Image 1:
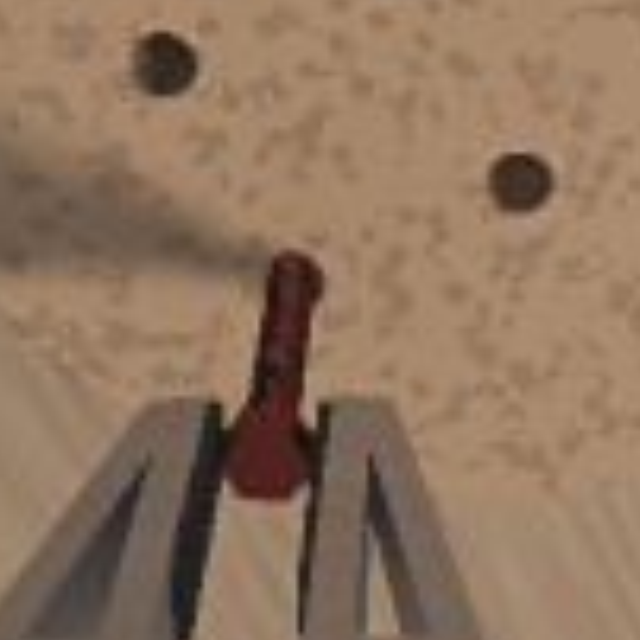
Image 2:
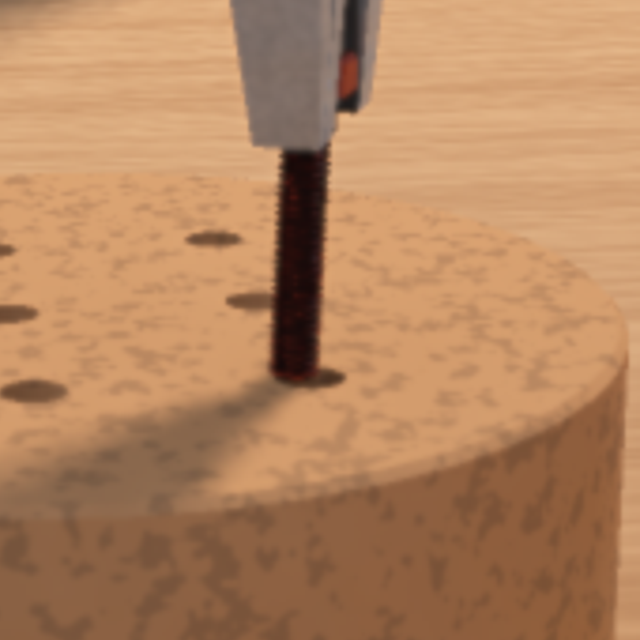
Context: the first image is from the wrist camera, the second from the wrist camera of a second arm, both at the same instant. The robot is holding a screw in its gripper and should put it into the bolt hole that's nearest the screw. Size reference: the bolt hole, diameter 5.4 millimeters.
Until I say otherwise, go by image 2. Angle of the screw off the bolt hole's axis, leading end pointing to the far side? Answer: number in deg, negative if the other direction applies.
0.7
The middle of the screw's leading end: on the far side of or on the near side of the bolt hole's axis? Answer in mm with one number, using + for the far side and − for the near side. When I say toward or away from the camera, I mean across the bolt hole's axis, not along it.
0.4
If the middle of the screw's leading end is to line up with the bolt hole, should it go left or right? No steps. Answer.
right
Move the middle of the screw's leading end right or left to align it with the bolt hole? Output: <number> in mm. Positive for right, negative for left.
1.3
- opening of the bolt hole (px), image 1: [292, 284]
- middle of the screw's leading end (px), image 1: [293, 271]
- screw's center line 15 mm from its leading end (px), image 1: [277, 381]
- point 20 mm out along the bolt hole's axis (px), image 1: [271, 427]
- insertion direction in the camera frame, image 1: [0.01, -0.36, 0.93]
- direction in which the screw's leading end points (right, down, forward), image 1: [0.01, -0.40, 0.92]
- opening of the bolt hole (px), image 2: [310, 377]
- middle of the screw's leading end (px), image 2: [293, 372]
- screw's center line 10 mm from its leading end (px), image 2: [299, 247]
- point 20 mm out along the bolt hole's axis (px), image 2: [312, 122]
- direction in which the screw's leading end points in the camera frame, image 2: [0.01, 0.96, 0.28]
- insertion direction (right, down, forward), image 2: [0.05, 0.96, 0.26]
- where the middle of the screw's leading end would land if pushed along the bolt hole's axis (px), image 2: [293, 375]
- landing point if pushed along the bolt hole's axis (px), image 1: [293, 269]
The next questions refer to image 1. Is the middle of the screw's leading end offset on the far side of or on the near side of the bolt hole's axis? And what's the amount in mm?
1.3 mm to the near side
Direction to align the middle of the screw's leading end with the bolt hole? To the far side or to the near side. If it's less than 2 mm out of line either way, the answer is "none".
none
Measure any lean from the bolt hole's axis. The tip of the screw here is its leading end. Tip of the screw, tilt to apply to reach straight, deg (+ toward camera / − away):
-2.5°
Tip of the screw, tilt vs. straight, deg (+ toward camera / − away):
2.5°
